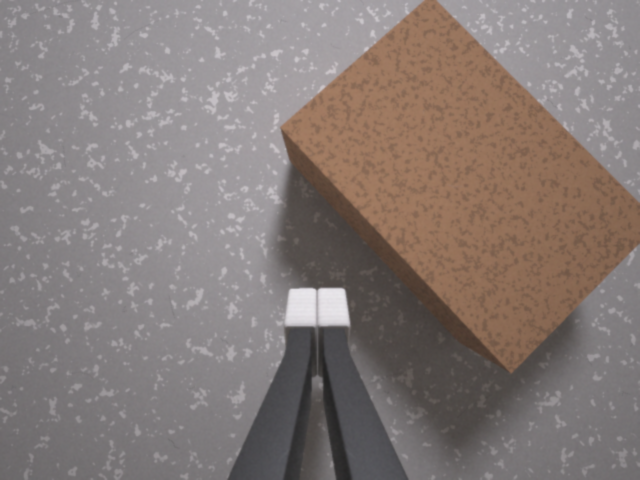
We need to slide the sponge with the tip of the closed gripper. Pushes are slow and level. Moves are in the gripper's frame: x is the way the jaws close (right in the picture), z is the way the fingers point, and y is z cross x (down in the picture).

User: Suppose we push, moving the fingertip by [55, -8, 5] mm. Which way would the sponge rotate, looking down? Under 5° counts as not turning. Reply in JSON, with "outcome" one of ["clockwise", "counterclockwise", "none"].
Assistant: {"outcome": "counterclockwise"}
